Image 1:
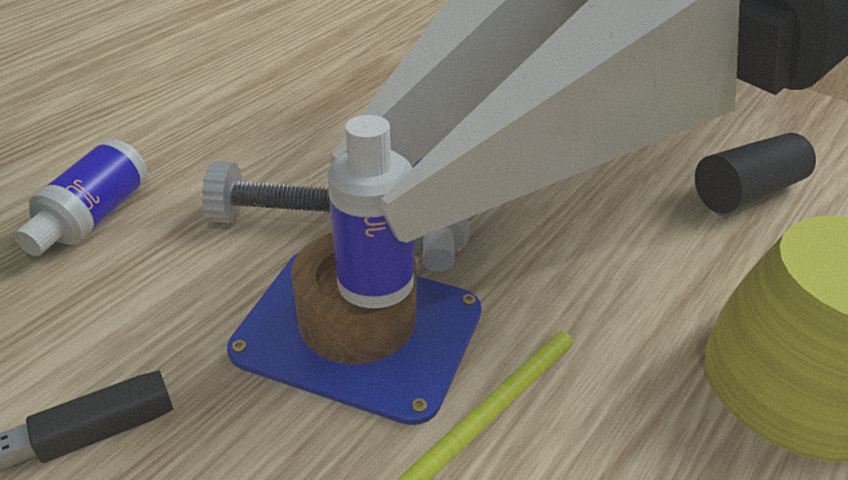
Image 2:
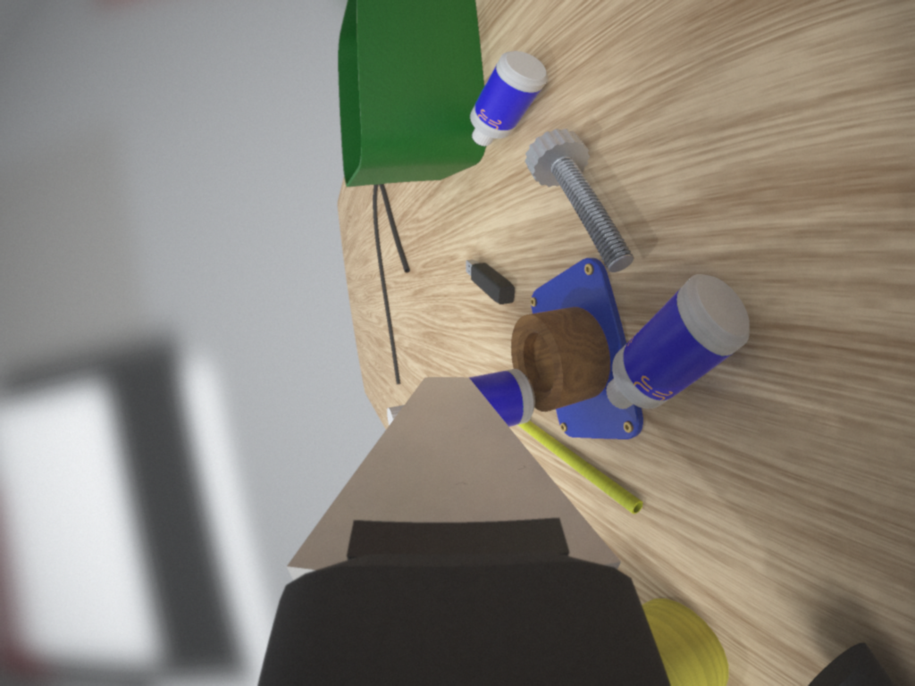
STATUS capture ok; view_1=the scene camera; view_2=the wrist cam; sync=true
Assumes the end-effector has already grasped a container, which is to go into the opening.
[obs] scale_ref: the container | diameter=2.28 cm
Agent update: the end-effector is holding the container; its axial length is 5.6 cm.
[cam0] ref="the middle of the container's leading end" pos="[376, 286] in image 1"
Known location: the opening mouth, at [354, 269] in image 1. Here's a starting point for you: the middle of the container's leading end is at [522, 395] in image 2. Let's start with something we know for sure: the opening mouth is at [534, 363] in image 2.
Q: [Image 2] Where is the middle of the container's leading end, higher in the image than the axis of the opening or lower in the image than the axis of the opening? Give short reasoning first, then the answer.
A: Leading end at [522, 395], opening at [534, 363]
Gap along the axis ≈ 4.1 mm
Pushed straight in, it lands at [531, 392]
Its miss has a component of 27.4 px toward the bottom of the picture
Scale that way ≈ 2.44 px/mm
Offset = 27.4 / 2.44 = 11.2 mm
So: Lower
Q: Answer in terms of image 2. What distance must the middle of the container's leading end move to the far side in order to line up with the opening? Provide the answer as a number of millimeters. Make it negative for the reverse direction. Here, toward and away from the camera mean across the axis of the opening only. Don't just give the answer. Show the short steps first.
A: Image 2: leading end at [522, 395], opening at [534, 363]
Image 1: leading end at [376, 286], opening at [354, 269]
Let g be the gap along the axis, d the offset away from image 2's camera, and s the offset downward in image 2
s ≈ 11.2 mm
In image 2 it looks 7.5 mm out along the axis: 0.88 g + 0.48 d - 0.02 s = 7.5
In image 1 it looks -5.7 mm out along the axis: 0.72 g - 0.62 d - 0.31 s = -5.7
Solving: g = 4.2 mm, d = 8.4 mm
So: -8.4
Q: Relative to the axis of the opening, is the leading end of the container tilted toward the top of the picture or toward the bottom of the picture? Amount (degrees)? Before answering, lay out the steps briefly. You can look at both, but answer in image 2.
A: Leading end at [522, 395]
10 mm back along its center line: [501, 399]
If it were straight, that would be at [501, 400]
The difference has a component of 0.7 px toward the top of the picture
At about 2.47 px/mm, that's 0.7 / 2.47 = 0.3 mm
Its rear end leans asin(0.3 / 10) = 2° that way, so its leading end points toward the bottom of the picture
So: 2° down
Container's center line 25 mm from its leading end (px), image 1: [372, 220]
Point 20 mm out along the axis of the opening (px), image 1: [351, 221]
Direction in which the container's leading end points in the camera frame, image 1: [0.00, 0.78, 0.63]
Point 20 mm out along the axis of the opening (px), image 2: [489, 374]
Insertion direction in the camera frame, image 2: [0.92, -0.18, 0.34]
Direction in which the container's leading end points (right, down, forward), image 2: [0.92, -0.14, 0.38]
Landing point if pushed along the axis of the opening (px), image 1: [376, 296]
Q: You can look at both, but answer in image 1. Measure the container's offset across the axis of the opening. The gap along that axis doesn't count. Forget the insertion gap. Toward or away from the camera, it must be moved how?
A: Away from the camera
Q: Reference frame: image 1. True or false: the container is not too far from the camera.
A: True
